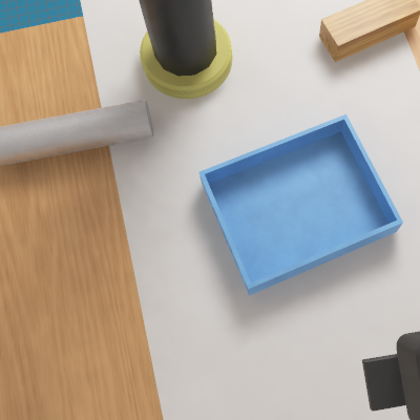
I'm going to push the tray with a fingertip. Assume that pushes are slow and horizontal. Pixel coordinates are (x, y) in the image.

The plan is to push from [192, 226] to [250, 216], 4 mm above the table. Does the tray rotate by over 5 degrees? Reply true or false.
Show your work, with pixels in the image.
In the image, it goes mostly right.
The center of mass is at [298, 204].
The push's line passes through the center of mass.
Pushing right, through the center of mass, slides it with almost no turn.
Answer: false
